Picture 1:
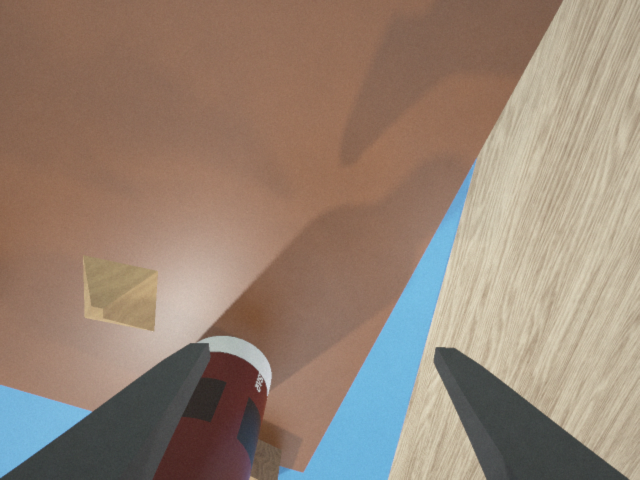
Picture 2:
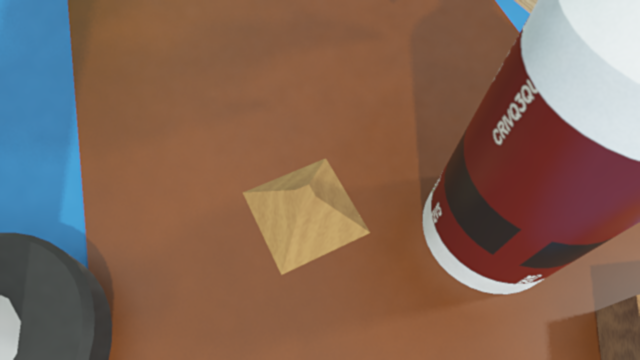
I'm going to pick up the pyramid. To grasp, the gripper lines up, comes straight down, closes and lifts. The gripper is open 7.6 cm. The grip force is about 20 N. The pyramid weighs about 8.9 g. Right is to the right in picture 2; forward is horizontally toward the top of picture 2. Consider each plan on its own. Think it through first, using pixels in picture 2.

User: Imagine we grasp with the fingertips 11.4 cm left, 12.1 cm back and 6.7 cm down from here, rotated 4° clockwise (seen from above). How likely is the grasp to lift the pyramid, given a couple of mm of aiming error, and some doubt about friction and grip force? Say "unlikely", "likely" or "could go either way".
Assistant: Open fingertips: (140, 301) and (302, 202)
Their height above the table: 1.1 cm
Way in: a finger hits the pyramid at (299, 188).
Answer: unlikely

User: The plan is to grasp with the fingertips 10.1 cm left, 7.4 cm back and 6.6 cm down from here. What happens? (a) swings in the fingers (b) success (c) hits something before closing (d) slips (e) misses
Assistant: Open fingertips: (193, 198) and (327, 112)
Their height above the table: 1.3 cm
Way in: clear.
Between the pads: nothing. They close 1.6 cm to the side of it.
Answer: e
